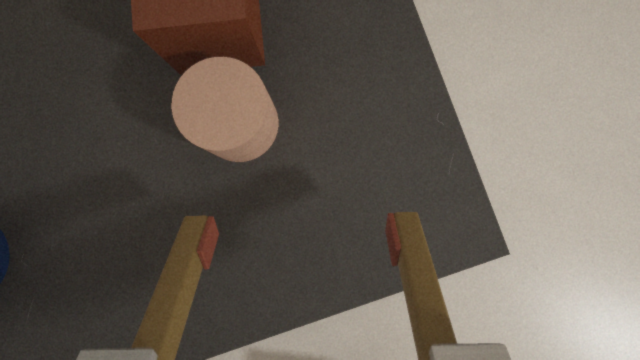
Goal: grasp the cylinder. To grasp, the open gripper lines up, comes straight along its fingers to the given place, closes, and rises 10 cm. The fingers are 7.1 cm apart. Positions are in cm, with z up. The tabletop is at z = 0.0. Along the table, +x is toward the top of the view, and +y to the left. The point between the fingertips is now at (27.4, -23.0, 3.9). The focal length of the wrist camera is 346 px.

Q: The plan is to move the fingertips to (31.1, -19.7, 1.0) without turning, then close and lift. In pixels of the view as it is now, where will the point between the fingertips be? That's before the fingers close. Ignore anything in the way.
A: (241, 149)

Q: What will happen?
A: It slips out as the fingers close.

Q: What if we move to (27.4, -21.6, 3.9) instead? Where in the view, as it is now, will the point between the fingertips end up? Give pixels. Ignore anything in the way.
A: (267, 223)

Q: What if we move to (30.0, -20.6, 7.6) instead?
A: (220, 147)
